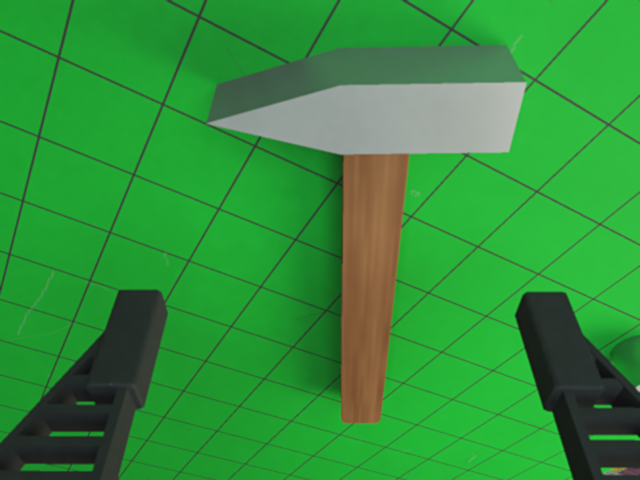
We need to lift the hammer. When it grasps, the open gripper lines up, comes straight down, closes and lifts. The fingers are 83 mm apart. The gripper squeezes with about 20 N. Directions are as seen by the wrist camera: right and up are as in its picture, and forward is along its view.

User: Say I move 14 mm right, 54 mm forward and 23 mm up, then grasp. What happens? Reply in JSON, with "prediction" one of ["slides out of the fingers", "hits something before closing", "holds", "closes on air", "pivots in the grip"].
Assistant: {"prediction": "holds"}

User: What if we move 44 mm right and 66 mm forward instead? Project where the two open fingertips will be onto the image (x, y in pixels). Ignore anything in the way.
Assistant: (342, 281) and (577, 282)

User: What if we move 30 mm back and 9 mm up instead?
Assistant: (121, 272) and (574, 274)
